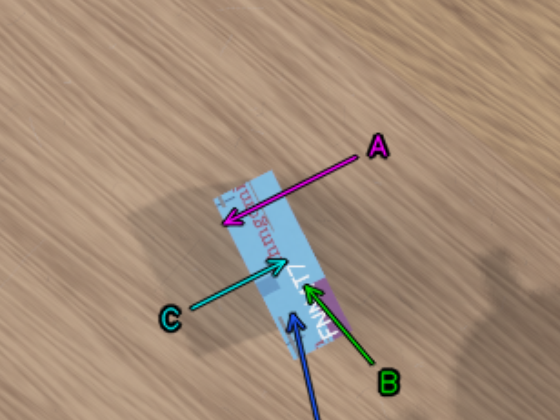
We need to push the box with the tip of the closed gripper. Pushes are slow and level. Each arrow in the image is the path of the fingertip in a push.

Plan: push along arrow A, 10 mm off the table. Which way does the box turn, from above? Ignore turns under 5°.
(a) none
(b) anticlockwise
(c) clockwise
b
